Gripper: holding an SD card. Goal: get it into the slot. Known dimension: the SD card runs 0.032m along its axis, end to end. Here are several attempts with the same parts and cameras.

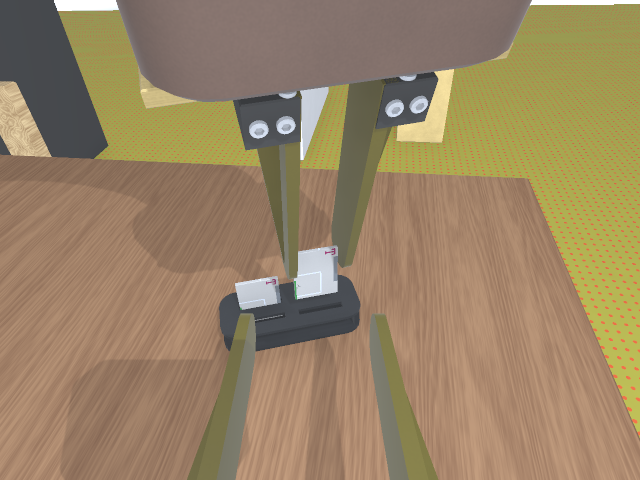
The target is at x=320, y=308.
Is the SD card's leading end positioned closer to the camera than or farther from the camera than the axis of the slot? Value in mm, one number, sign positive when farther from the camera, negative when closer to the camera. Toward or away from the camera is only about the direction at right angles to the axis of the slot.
-1.0
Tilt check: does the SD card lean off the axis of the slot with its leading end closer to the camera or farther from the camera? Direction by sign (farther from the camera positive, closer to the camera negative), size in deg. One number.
-2
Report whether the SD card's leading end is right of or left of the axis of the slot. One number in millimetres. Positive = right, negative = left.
-2.3
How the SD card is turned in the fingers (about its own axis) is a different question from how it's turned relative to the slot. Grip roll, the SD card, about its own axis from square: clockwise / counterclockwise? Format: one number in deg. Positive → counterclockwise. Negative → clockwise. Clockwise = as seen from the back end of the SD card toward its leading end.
-2

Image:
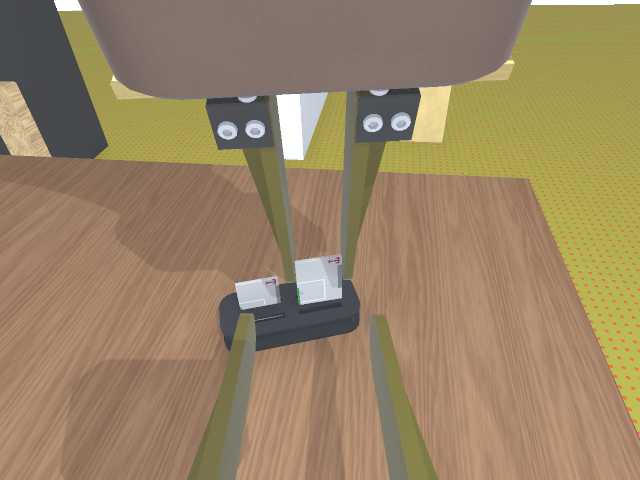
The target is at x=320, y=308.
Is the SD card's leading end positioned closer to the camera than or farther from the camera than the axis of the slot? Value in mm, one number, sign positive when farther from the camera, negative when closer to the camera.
-5.1
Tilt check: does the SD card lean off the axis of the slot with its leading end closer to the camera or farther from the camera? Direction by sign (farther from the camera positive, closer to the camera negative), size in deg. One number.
3
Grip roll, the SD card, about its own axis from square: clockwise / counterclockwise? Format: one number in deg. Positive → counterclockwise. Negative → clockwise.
8

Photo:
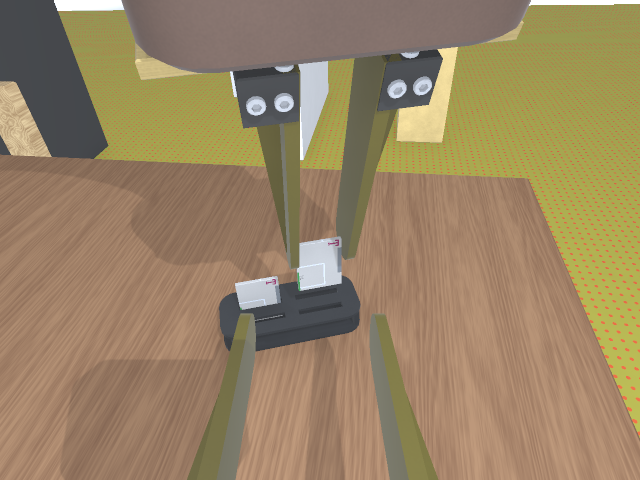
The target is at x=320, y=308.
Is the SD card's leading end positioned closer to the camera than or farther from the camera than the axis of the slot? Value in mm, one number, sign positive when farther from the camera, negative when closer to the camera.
0.0
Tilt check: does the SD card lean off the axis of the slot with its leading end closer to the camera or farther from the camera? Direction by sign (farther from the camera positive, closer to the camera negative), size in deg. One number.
0
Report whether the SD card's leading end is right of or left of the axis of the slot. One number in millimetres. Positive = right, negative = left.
0.0
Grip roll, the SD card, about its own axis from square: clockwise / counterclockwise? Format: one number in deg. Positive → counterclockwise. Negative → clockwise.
0

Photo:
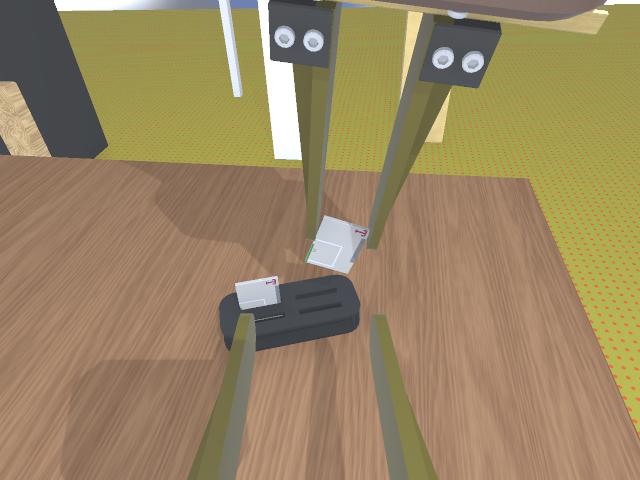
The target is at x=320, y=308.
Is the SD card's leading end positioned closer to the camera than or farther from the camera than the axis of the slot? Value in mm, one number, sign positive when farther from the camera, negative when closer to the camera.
1.0
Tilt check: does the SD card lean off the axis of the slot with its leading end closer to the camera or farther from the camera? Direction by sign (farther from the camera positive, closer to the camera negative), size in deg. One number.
4
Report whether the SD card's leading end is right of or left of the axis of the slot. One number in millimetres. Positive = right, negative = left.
4.0
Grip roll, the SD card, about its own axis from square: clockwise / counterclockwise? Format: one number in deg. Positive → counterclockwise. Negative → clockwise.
3

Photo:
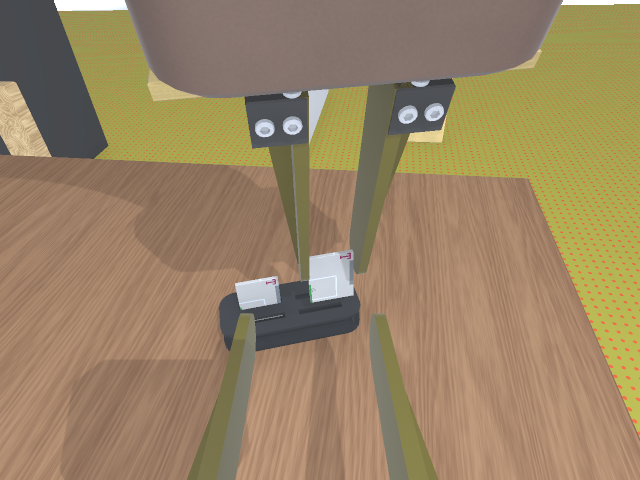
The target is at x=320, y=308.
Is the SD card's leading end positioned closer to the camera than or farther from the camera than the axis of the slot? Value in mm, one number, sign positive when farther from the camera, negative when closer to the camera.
-3.8
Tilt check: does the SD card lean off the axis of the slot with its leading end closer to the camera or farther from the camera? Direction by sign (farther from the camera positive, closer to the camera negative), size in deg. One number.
0
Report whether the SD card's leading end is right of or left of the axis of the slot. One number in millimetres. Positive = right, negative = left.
6.4
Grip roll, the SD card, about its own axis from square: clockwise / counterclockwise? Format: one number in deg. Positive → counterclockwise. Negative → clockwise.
3

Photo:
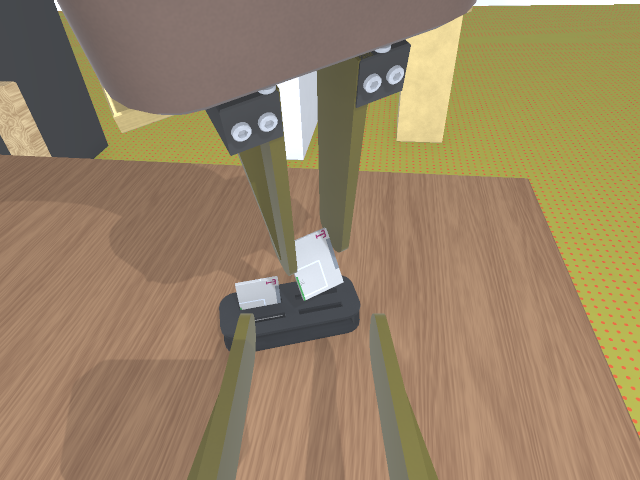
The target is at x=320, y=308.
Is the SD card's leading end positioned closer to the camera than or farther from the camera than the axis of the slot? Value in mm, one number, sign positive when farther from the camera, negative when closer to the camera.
-7.1
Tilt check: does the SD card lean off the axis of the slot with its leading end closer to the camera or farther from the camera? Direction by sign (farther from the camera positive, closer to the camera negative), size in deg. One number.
-22
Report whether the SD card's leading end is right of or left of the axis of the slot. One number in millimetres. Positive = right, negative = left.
2.0
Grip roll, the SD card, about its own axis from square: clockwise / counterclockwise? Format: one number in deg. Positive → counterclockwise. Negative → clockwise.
3

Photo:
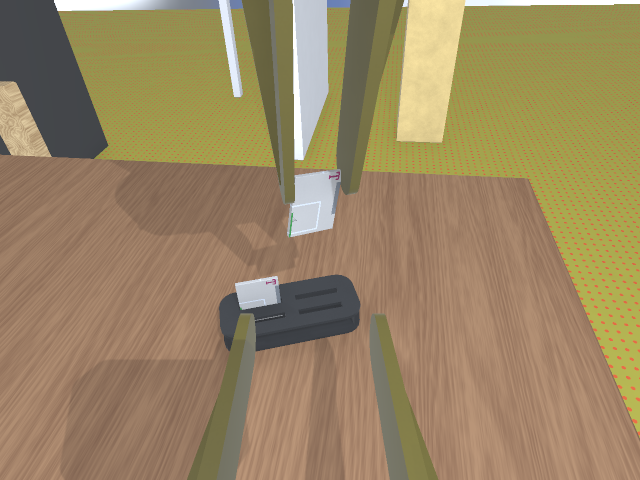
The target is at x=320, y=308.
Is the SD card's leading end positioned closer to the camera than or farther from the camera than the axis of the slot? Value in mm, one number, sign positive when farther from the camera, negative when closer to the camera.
-3.4
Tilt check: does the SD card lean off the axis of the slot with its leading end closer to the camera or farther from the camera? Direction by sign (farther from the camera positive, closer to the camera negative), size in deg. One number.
-2
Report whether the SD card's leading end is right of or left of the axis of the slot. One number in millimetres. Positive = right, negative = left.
-3.6
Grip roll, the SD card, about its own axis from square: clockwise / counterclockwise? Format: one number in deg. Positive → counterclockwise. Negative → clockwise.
16

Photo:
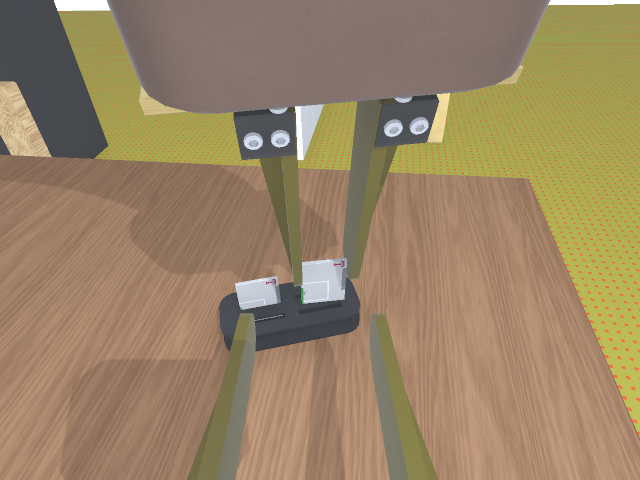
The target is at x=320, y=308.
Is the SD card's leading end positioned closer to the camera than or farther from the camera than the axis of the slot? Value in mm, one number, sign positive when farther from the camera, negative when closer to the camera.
-1.5
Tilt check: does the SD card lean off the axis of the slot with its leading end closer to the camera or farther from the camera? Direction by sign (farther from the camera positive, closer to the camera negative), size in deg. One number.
5
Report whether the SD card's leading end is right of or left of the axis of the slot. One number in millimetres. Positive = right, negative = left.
1.5
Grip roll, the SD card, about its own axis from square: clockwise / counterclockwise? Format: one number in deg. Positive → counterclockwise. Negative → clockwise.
0
